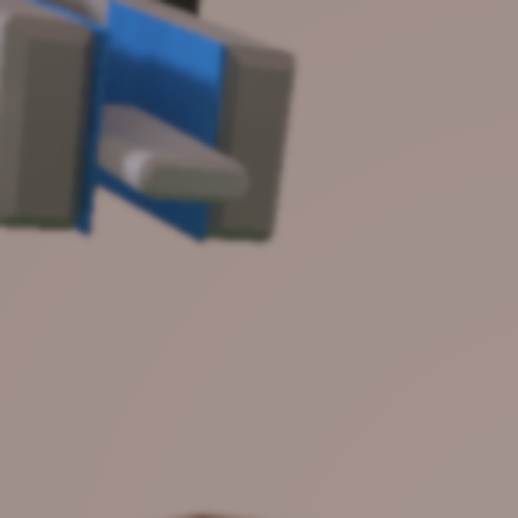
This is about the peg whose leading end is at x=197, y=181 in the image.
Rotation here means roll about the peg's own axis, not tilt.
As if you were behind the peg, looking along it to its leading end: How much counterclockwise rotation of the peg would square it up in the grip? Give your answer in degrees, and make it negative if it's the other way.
1
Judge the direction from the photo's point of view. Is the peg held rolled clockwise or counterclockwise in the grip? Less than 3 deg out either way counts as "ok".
ok
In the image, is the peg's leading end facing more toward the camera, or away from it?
toward
